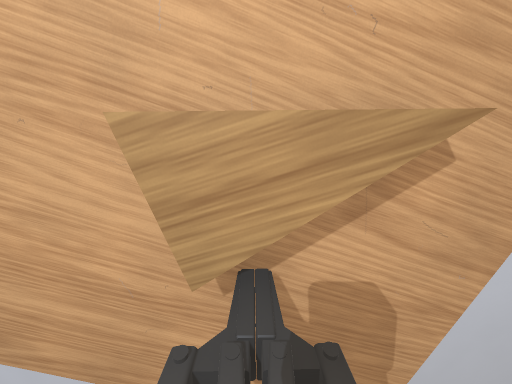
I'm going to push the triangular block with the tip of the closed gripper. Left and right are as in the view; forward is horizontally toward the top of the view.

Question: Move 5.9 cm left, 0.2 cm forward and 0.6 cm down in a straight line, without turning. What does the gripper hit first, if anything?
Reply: The triangular block
